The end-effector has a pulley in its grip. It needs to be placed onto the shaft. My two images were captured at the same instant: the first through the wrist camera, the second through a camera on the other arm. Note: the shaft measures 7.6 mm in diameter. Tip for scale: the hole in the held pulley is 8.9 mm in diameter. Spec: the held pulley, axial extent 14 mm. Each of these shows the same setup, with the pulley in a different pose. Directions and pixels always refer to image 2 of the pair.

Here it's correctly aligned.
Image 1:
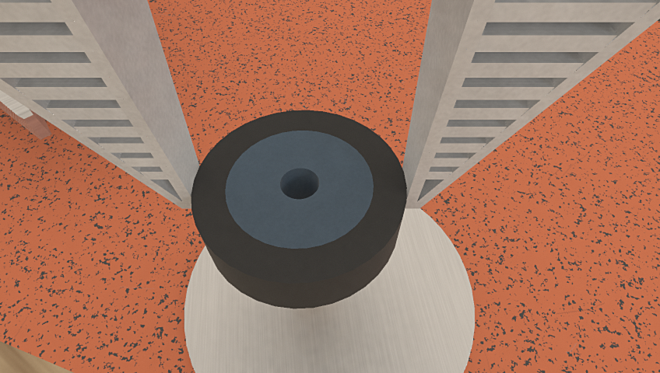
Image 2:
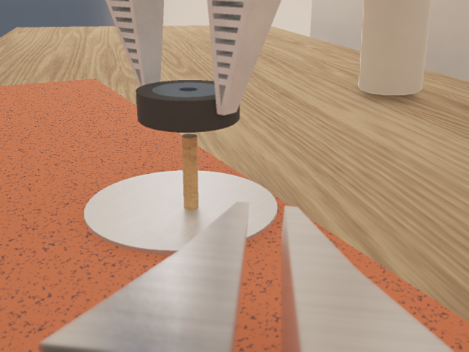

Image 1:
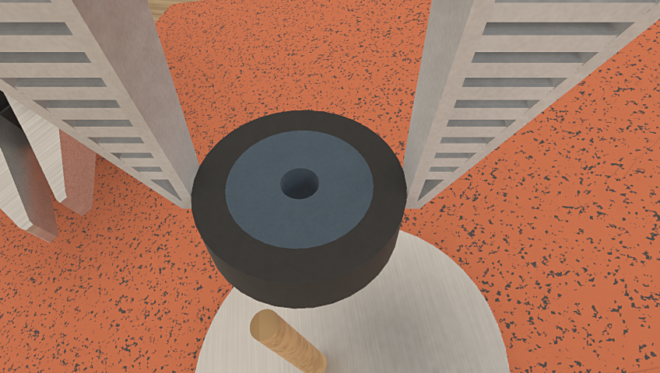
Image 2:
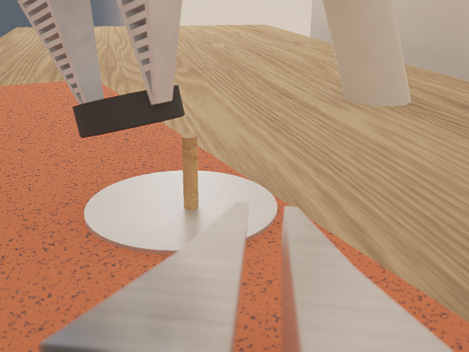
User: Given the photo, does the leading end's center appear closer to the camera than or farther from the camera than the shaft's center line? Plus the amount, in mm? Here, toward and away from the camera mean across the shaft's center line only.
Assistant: Closer, 6.4 mm
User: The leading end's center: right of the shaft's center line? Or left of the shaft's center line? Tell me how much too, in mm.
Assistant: Left, 25.8 mm

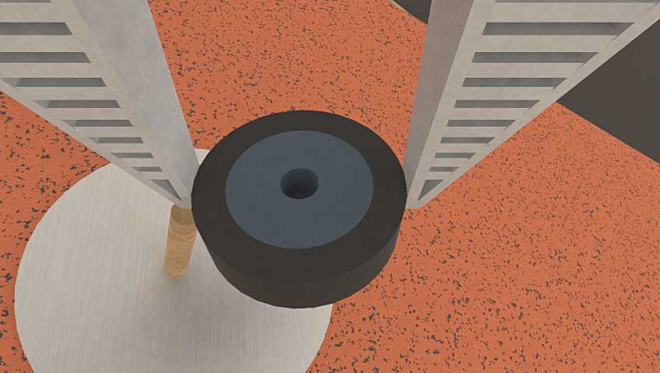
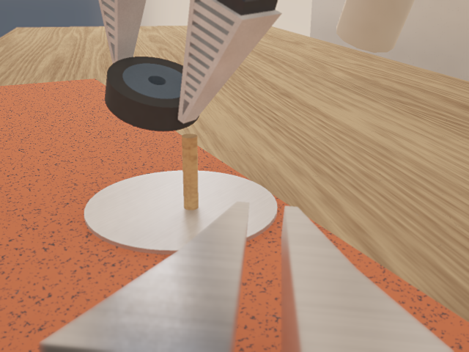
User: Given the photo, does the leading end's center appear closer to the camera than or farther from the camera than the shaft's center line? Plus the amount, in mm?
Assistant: Farther, 21.8 mm
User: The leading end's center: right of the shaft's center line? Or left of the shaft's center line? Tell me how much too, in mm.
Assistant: Left, 17.3 mm

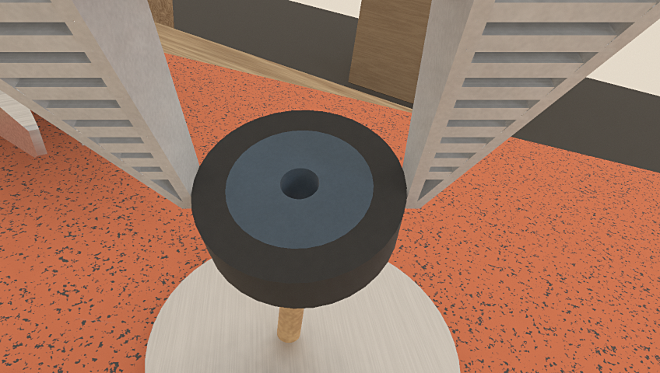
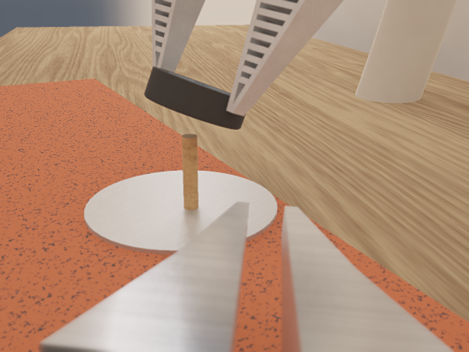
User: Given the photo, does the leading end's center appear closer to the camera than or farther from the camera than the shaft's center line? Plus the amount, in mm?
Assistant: Farther, 1.4 mm
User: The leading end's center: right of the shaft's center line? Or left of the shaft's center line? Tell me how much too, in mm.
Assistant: Right, 1.7 mm
